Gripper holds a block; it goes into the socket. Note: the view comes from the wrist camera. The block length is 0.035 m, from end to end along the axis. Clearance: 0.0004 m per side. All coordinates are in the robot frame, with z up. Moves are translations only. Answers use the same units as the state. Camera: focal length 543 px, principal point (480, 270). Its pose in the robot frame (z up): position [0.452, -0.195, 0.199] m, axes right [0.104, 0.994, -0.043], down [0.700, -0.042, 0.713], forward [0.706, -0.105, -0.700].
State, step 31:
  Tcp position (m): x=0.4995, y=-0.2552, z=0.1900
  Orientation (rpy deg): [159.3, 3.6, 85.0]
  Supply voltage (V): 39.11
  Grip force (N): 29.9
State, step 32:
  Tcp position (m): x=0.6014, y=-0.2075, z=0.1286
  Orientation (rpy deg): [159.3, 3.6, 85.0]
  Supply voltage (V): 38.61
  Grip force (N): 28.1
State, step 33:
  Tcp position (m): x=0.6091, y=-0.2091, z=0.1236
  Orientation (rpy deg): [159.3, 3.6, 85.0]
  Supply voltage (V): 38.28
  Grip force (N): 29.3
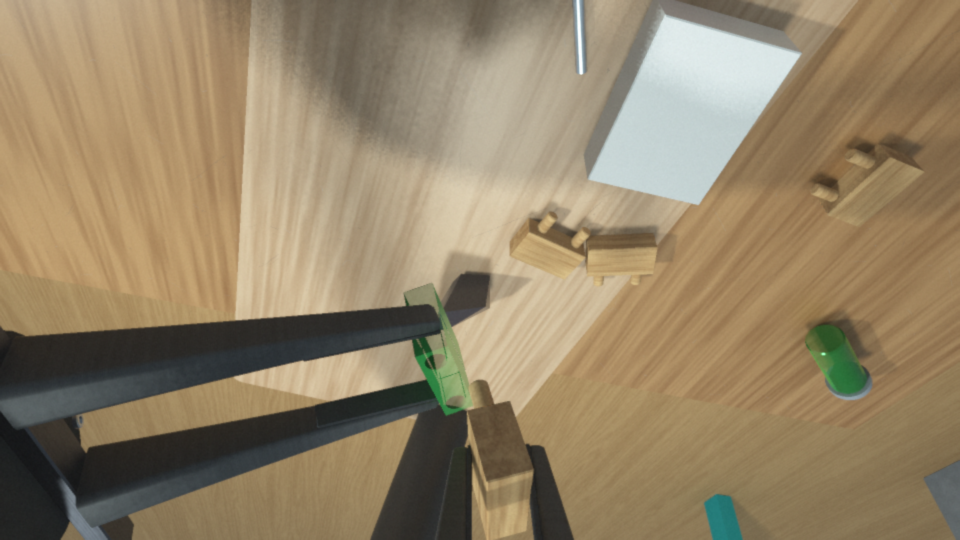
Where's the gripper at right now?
x=0.6091, y=-0.2091, z=0.1236

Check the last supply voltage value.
38.28 V

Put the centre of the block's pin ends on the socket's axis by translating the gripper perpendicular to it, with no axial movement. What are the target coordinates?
x=0.5980, y=-0.2173, z=0.1252
